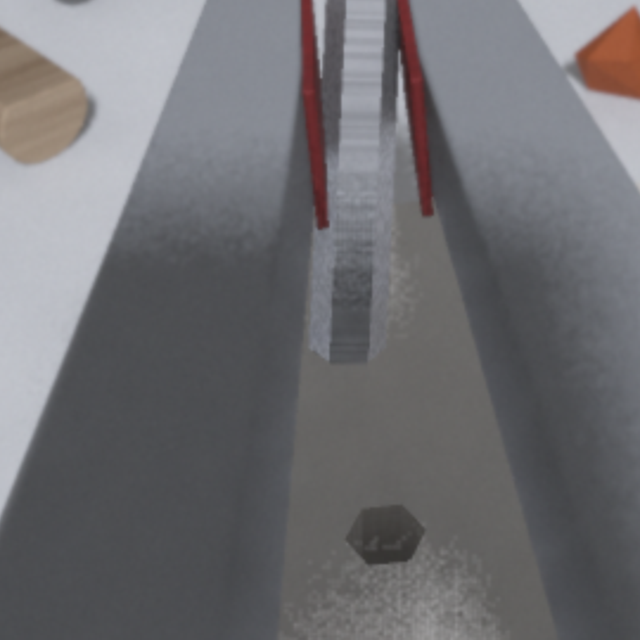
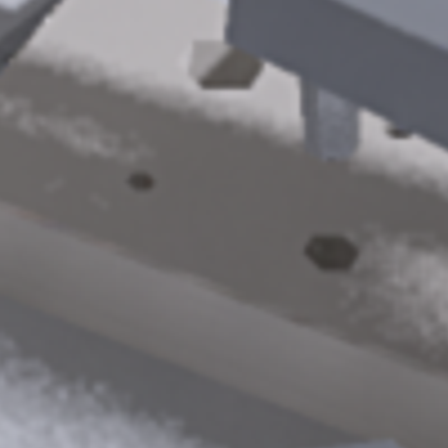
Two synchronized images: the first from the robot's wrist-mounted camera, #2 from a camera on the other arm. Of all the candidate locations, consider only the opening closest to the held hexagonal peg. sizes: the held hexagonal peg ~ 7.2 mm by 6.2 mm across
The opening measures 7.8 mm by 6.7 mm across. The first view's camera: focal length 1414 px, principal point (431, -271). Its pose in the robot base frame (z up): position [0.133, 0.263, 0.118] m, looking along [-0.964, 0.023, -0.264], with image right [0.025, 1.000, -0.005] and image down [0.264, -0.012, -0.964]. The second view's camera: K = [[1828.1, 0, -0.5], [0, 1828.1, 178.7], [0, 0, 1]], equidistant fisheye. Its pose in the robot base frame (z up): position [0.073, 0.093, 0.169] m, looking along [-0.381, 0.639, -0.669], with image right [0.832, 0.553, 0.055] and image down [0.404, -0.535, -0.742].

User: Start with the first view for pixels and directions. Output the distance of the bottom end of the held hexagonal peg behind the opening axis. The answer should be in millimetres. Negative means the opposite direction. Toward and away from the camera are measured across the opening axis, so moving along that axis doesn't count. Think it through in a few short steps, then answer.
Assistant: The first view: tip at (347, 352), opening at (385, 534)
The second view: tip at (333, 149), opening at (331, 252)
Let g be the gap along the axis, d the offset away from the first view's camera, and s the offset to the right in the first view
s ≈ -3.2 mm
In the first view it looks 14.8 mm out along the axis: 0.71 g + 0.71 d + 0.01 s = 14.8
In the second view it looks -2.8 mm across the axis (right is positive): -0.97 d + 0.25 s = -2.8
Solving: g = 18.8 mm, d = 2.1 mm
Final answer: 2.1
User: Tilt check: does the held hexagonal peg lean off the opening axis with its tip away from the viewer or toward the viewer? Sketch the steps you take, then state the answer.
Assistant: If it were straight, the held hexagonal peg would be seen about 51° from end-on
It's seen about 67° from end-on
Its back end leans 67 - 51 = 16° away from the viewer, so its tip points toward the viewer
Final answer: toward
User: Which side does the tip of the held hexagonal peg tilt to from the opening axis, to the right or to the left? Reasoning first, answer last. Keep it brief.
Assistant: Tip at (347, 352)
30 mm back along its center line: (362, 28)
If it were straight, that would be at (340, 60)
The difference has a component of 22.9 px to the right
At about 11.09 px/mm, that's 22.9 / 11.09 = 2.1 mm
Its back end leans asin(2.1 / 30) = 4° that way, so its tip points to the left
Final answer: left
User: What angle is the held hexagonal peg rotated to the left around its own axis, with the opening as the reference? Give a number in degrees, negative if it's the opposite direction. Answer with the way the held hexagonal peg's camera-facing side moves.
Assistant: 3
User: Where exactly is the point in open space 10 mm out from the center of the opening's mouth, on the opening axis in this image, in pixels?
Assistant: (384, 446)
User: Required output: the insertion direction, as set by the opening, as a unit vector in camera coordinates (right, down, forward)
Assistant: [0.01, 0.96, 0.26]
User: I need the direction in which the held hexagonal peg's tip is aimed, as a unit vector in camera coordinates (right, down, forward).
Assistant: [-0.05, 1.00, -0.02]
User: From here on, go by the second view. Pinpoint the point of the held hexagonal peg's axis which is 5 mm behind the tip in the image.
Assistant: (330, 113)
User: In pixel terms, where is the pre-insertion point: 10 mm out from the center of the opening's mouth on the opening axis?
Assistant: (345, 195)
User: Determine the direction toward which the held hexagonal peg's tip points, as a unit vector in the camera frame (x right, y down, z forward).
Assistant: [0.15, 0.86, 0.50]
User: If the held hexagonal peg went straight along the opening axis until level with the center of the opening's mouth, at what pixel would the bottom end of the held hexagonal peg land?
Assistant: (307, 260)
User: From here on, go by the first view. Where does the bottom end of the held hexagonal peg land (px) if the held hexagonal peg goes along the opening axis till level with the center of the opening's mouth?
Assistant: (351, 518)
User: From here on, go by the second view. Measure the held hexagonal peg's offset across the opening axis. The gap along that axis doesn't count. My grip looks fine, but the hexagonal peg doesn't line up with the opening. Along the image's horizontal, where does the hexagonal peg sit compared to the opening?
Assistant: To the left of it.
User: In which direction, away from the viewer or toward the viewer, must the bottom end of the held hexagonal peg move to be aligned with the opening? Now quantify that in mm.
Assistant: away, 2.6 mm
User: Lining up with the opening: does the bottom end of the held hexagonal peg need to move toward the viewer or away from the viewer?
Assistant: away
